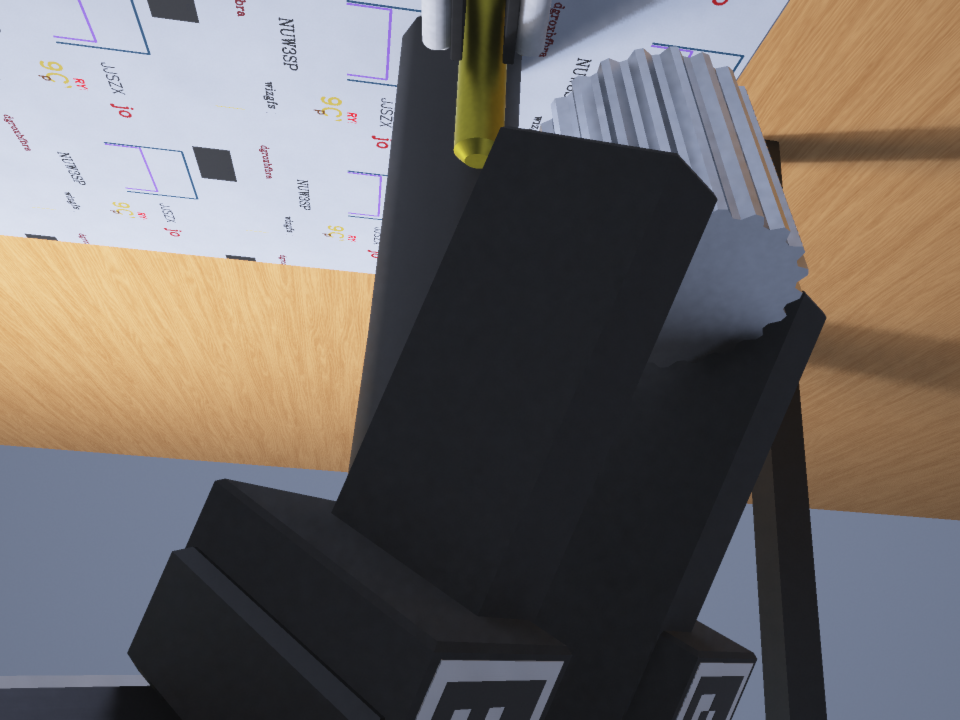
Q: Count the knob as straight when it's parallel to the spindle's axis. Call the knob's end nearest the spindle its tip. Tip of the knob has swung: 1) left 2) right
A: 1
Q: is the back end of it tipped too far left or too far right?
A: right
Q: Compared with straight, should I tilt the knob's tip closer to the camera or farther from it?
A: Closer to the camera.
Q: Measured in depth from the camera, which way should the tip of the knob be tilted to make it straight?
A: Toward the camera
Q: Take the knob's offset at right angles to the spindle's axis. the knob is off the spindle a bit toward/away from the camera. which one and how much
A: toward, 15.2 mm
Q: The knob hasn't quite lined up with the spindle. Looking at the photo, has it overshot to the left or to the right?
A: It has overshot to the right.
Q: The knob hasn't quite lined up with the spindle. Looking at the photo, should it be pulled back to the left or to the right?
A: It should be pulled back to the left.
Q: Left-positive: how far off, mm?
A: -19.8 mm
